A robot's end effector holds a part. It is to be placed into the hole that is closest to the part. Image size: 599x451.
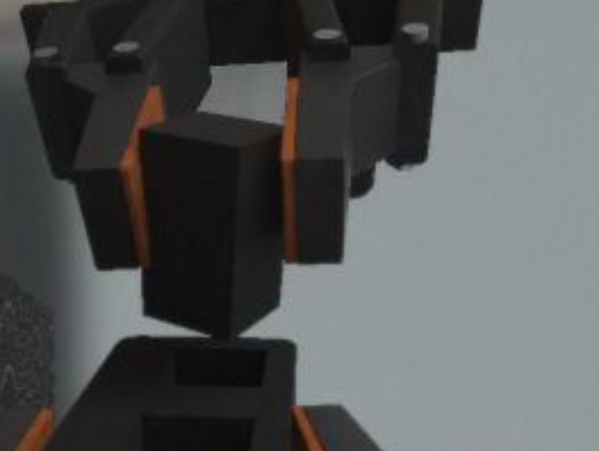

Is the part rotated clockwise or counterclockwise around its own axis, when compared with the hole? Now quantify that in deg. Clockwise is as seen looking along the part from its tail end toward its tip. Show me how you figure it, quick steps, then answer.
Across its tip, its midline runs from (171, 298) to (256, 323)
Matched to the hole, that would run from (163, 306) to (262, 315)
So it's rolled about 24° clockwise
Final answer: clockwise, 24°

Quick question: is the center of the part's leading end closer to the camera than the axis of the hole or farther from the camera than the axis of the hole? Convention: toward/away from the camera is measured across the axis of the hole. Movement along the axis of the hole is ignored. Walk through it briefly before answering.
Tip at (212, 310), hole at (214, 366)
Gap along the axis ≈ 11.4 mm
Pushed straight in, it lands at (214, 370)
Its miss has a component of 4.4 px closer to the camera
Scale that way ≈ 2.01 px/mm
Offset = 4.4 / 2.01 = 2.2 mm
Final answer: closer

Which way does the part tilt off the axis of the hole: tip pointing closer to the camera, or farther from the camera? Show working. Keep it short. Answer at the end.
If it were straight, the part would be seen about 72° from end-on
It's seen about 66° from end-on
Its tail end leans 72 - 66 = 6° closer to the camera, so its tip points farther from the camera
Final answer: farther

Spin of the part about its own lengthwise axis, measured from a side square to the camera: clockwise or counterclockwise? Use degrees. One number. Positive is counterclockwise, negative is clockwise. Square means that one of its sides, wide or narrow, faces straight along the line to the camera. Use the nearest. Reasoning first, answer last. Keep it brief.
Across its tip, its midline runs from (171, 298) to (256, 323)
Square to the camera, that would run from (162, 308) to (262, 312)
So it's rolled about 31° clockwise
Final answer: -31

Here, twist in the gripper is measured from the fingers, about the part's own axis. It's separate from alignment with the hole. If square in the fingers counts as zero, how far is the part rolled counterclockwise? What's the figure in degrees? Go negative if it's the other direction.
-25

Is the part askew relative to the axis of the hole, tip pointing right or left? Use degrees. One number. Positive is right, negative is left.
-3

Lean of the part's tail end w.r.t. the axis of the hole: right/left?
right
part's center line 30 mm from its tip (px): (218, 132)
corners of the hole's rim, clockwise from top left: (173, 347), (268, 349), (261, 387), (155, 384)
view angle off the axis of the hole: 68°
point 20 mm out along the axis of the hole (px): (211, 259)
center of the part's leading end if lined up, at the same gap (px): (213, 307)
